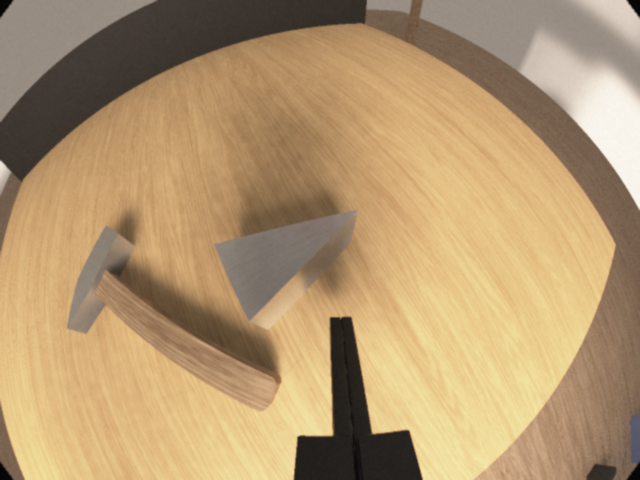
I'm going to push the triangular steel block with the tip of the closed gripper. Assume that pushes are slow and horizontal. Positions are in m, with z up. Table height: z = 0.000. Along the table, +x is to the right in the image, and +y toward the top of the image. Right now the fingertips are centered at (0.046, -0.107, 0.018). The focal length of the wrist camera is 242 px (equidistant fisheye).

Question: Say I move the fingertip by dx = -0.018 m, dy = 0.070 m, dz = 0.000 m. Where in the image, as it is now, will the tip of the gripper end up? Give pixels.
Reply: (310, 213)

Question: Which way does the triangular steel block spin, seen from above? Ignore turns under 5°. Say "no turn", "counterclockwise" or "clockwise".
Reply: counterclockwise
